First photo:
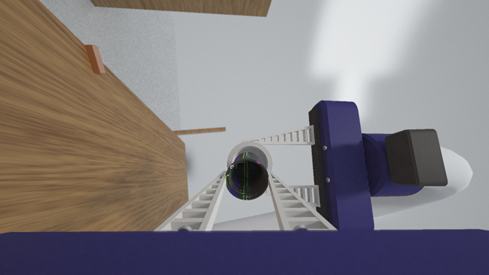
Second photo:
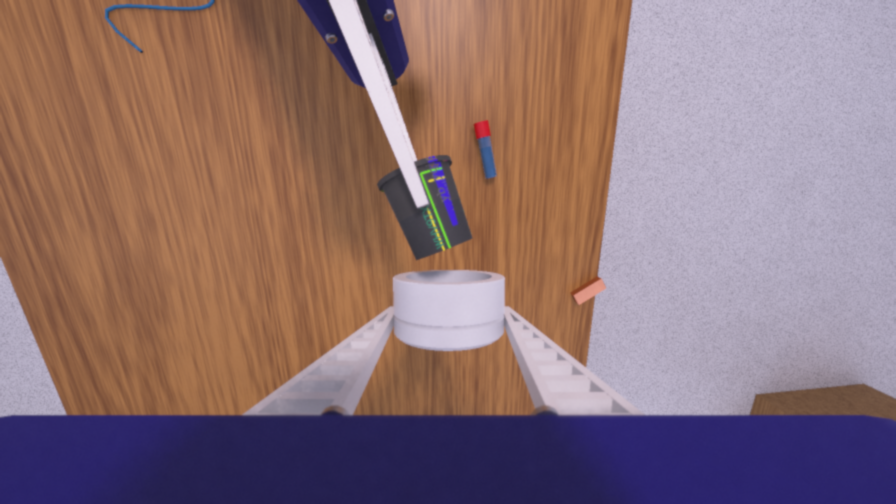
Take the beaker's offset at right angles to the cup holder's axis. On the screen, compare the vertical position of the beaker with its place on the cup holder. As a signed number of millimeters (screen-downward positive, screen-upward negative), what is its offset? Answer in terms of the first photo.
+2 mm

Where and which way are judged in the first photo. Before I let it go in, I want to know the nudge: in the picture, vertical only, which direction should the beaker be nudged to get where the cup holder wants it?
Up

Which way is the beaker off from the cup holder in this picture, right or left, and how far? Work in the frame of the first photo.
Left, 2 mm

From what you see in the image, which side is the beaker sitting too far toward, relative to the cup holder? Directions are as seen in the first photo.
The left

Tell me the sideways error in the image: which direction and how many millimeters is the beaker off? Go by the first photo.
Left, 2 mm

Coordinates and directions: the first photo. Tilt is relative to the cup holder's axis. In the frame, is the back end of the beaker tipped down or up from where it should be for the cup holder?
down

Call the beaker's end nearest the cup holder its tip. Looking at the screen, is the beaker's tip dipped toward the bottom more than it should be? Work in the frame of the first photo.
No
